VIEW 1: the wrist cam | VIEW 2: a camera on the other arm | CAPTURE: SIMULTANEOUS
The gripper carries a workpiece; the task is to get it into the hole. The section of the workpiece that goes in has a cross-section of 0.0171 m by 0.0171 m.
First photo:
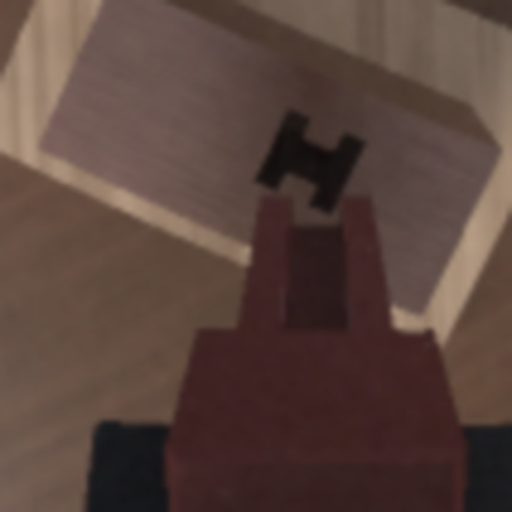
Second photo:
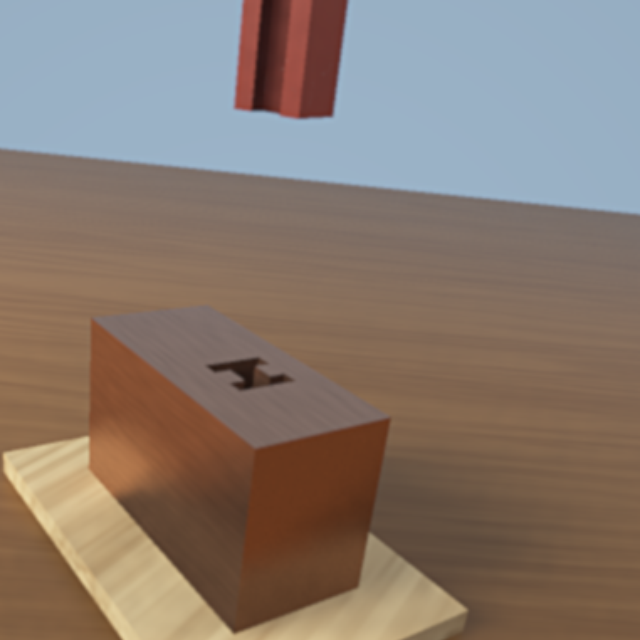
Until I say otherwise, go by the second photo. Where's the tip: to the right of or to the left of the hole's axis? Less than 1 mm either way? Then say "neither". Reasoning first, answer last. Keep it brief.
Tip at [284, 113], hole at [249, 373]
Gap along the axis ≈ 65.6 mm
Pushed straight in, it lands at [255, 372]
Its miss has a component of 5.7 px to the right
Scale that way ≈ 3.76 px/mm
Offset = 5.7 / 3.76 = 1.5 mm
Answer: right

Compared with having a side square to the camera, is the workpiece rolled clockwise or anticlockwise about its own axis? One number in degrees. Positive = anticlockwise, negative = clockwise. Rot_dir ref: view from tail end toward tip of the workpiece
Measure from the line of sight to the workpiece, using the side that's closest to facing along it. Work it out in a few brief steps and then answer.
Across its tip, its midline runs from [253, 108] to [316, 118]
Square to the camera, that would run from [247, 109] to [320, 117]
So it's rolled about 30° clockwise
Answer: -30

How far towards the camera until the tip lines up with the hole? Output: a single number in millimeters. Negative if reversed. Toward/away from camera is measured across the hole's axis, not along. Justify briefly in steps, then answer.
The second photo: tip at [284, 113], hole at [249, 373]
The first photo: tip at [315, 248], hole at [310, 162]
Let g be the gap along the axis, d the offset away from the second photo's camera, and s the offset to the right in the second photo
s ≈ 1.5 mm
In the second photo it looks 60.9 mm out along the axis: 0.92 g + 0.39 d = 60.9
In the first photo it looks 13.6 mm out along the axis: 0.23 g - 0.85 d - 0.48 s = 13.6
Solving: g = 65.8 mm, d = 1.0 mm
Answer: 1.0

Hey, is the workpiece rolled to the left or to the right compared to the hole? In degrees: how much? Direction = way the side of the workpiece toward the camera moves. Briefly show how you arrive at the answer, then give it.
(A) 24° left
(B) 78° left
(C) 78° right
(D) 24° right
Across its tip, its midline runs from [253, 108] to [316, 118]
Matched to the hole, that would run from [263, 108] to [306, 118]
So it's rolled about 24° to the right
Answer: D

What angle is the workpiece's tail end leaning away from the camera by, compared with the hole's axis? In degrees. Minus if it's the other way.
0
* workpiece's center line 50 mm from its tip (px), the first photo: [315, 371]
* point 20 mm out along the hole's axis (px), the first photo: [310, 186]
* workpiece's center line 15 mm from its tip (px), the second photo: [291, 43]
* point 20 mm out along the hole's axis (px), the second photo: [257, 301]
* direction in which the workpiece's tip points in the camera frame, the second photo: [-0.10, 0.91, 0.41]
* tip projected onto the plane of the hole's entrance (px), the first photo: [313, 154]
